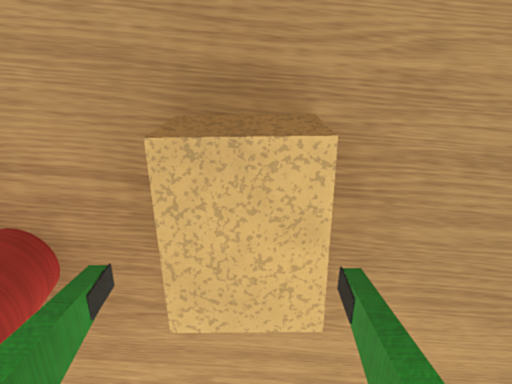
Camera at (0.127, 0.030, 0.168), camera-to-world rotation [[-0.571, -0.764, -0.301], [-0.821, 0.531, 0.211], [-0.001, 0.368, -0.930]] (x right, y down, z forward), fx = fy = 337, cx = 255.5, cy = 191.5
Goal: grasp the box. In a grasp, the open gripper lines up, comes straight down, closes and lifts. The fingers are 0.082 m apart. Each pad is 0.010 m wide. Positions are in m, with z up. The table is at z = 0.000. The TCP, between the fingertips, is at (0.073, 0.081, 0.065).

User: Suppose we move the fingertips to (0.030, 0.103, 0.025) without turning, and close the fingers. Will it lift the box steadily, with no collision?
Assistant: No.

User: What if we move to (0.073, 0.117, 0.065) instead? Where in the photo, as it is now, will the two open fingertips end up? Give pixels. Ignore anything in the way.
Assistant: (46, 318) and (258, 320)

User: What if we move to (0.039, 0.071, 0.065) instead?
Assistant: (195, 323) and (406, 325)

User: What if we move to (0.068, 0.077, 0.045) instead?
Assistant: (148, 249) and (343, 251)
